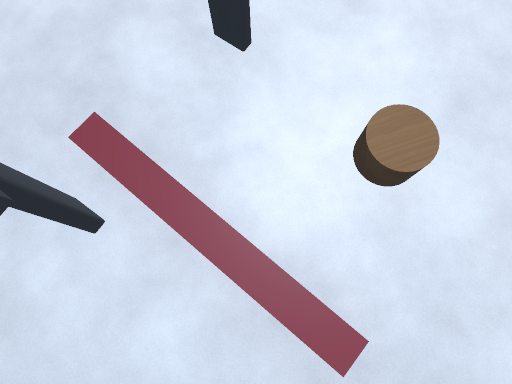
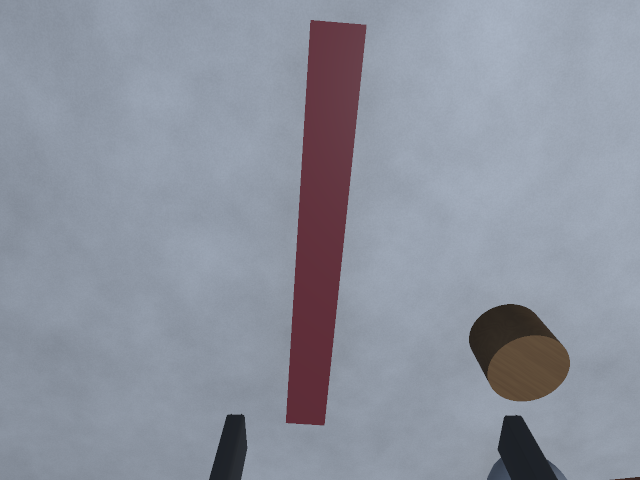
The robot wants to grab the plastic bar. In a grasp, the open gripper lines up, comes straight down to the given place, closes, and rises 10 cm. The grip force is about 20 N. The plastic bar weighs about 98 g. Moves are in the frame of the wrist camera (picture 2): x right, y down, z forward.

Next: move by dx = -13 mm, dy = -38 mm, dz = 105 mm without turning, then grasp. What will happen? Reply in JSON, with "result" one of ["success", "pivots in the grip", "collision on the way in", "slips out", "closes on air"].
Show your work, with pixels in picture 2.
Open fingertips: [257, 251] and [380, 251]
Their height above the table: 19 mm
Way in: clear.
The fingers overlap it by 8 mm from their tips.
Width at the pads: 21 mm
Once gripped, the pads press on it head-on.
Weight: about 98 g
Center of mass: [319, 249], 1 mm horizontally from the middle of where it's gripped
The pads can hold that.
Answer: {"result": "success"}

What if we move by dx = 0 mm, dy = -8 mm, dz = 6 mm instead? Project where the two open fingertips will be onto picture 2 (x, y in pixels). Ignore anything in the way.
[250, 387] and [488, 388]
